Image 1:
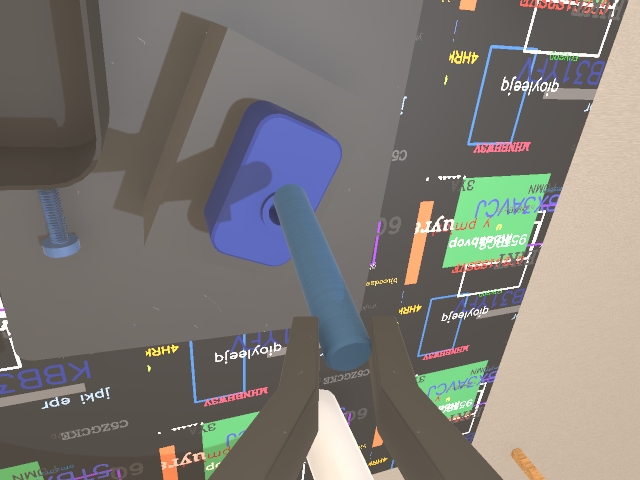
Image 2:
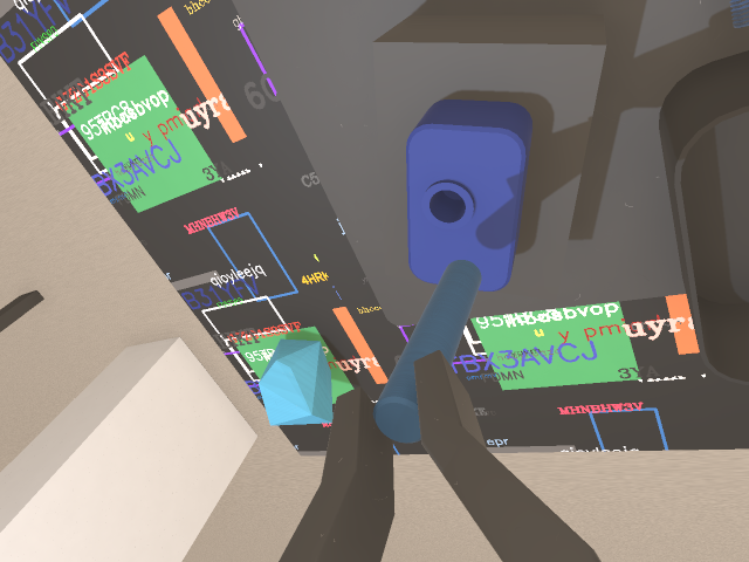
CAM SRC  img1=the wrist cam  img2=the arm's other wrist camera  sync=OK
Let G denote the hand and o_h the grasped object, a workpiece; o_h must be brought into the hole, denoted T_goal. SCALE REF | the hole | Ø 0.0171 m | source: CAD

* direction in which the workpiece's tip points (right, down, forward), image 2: [0.33, -0.43, 0.84]
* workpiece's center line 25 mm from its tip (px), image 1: [300, 226]
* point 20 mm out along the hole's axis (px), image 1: [293, 227]
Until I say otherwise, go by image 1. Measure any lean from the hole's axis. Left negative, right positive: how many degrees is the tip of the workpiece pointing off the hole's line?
4°
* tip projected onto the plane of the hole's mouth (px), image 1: [274, 177]
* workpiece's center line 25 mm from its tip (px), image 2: [451, 302]
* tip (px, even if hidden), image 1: [289, 197]
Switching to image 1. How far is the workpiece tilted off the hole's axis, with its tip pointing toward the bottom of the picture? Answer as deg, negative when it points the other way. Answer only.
-9
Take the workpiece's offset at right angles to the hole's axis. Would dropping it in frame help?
Yes
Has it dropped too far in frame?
No
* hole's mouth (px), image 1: [283, 212]
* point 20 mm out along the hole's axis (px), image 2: [437, 228]
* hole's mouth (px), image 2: [447, 206]
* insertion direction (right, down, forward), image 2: [0.32, -0.58, 0.75]
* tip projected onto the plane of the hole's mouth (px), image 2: [474, 241]
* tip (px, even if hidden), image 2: [463, 275]
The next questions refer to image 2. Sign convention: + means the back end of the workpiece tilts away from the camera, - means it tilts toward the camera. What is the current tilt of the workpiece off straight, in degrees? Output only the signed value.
-10
